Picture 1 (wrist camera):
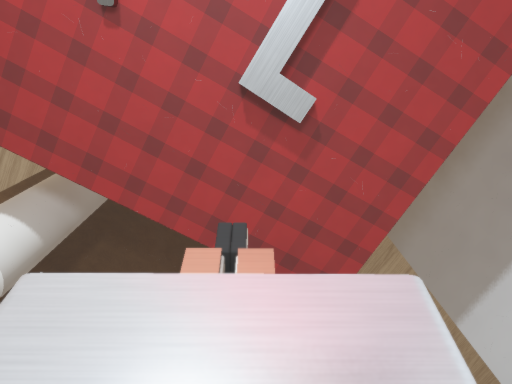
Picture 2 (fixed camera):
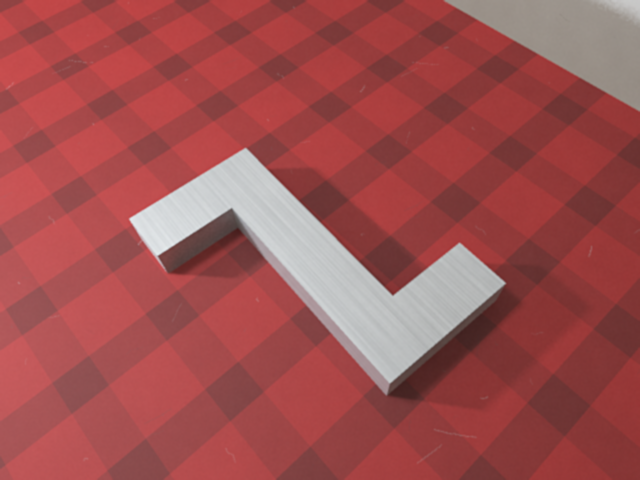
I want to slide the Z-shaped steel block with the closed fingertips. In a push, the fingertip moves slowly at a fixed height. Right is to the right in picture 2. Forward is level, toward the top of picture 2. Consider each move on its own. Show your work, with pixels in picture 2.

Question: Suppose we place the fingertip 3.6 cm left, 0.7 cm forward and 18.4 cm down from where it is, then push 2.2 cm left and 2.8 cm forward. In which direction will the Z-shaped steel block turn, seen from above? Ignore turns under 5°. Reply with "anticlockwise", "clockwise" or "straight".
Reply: Center of mass: [308, 258]
Path: [442, 411] to [382, 343]
The line of the push goes through the center of mass.
That leaves almost no lever to turn it.
Answer: straight

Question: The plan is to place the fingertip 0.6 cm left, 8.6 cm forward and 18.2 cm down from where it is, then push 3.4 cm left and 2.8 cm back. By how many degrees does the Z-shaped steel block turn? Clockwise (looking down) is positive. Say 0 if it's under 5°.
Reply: Center of mass: [308, 258]
Path: [489, 235] to [420, 290]
Looking along the push, its line passes 4.4 cm left of the center of mass.
Pushing on the left turns it clockwise.
Answer: 16

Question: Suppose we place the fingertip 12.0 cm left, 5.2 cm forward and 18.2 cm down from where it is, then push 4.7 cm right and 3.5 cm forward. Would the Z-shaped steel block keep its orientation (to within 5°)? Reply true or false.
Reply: Center of mass: [308, 258]
Path: [238, 305] to [343, 236]
The line of the push goes through the center of mass.
That leaves almost no lever to turn it.
Answer: true

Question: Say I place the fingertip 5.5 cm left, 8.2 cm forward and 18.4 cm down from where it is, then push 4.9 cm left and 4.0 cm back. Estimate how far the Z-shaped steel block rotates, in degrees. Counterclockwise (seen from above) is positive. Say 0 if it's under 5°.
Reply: Center of mass: [308, 258]
Path: [383, 247] to [275, 328]
Looking along the push, its line passes 1.7 cm left of the center of mass.
Pushing on the left turns it clockwise.
Answer: -36

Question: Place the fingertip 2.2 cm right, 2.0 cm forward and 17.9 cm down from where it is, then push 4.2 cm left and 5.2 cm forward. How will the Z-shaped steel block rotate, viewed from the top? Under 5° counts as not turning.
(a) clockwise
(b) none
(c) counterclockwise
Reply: Center of mass: [308, 258]
Path: [591, 372] to [462, 258]
Looking along the push, its line passes 5.2 cm right of the center of mass.
Pushing on the right turns it counterclockwise.
Answer: c

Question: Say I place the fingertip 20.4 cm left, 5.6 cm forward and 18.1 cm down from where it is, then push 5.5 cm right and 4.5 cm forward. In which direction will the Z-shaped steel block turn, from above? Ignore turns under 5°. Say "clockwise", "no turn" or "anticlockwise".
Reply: Center of mass: [308, 258]
Path: [51, 299] to [187, 214]
Looking along the push, its line passes 5.8 cm left of the center of mass.
Pushing on the left turns it clockwise.
Answer: clockwise

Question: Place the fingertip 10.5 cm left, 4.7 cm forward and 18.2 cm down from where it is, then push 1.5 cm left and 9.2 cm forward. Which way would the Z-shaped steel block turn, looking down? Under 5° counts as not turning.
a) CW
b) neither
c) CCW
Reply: Center of mass: [308, 258]
Path: [272, 316] to [252, 154]
Looking along the push, its line passes 2.0 cm left of the center of mass.
Pushing on the left turns it clockwise.
Answer: a
